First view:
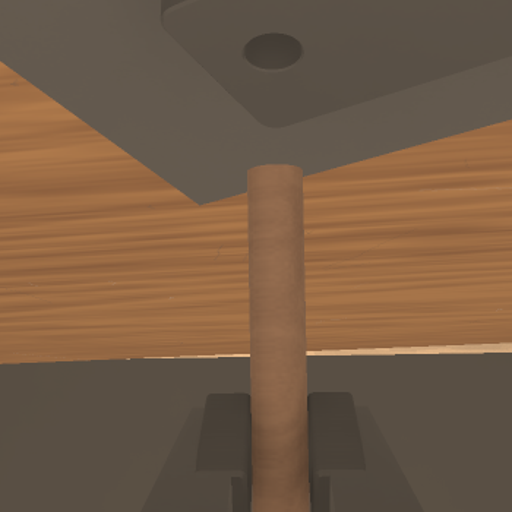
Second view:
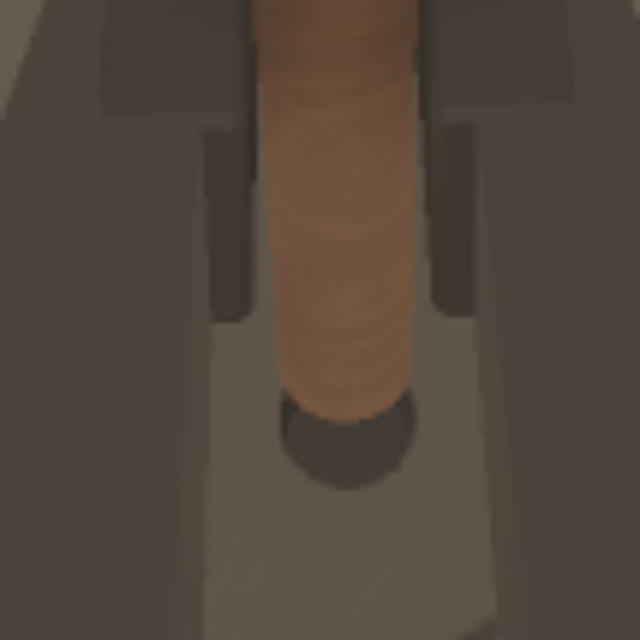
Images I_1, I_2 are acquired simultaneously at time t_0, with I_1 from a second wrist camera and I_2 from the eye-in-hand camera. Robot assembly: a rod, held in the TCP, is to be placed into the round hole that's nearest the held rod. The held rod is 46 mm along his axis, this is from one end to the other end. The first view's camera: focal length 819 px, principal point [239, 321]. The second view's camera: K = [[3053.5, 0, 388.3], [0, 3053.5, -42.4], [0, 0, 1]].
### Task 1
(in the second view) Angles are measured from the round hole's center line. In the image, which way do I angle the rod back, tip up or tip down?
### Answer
Tip up

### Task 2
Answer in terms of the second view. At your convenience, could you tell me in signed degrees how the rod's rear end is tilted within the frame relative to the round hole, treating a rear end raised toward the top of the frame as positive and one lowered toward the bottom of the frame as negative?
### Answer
+15°
